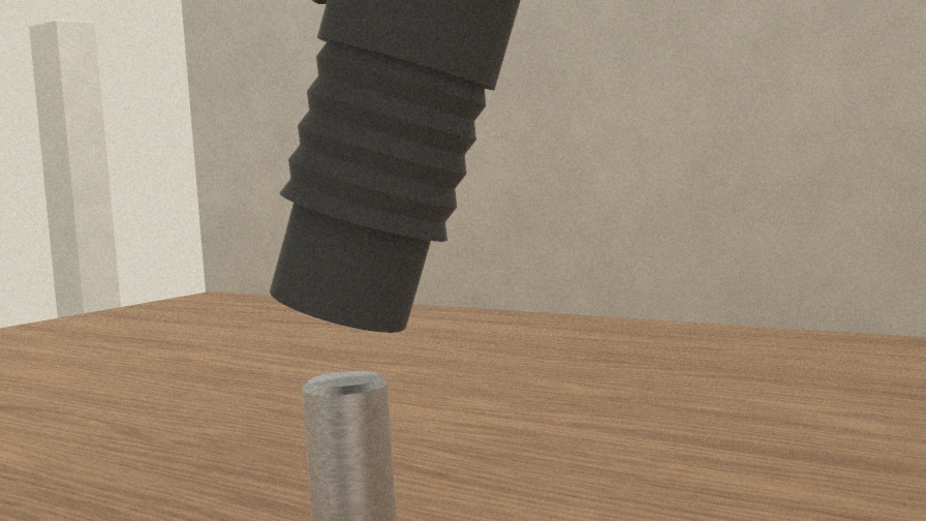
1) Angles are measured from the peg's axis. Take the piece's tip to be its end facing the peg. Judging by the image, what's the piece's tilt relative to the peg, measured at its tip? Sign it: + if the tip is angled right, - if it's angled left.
-19°
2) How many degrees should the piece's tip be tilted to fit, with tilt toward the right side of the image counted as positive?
19°
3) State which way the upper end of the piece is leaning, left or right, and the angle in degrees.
Right, 19 degrees
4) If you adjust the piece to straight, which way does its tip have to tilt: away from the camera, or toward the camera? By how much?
Toward the camera, 3 degrees
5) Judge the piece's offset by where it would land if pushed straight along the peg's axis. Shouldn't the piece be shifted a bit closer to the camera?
No
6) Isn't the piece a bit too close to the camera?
Yes
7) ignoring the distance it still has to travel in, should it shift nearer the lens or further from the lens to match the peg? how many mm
further from the lens, 2 mm
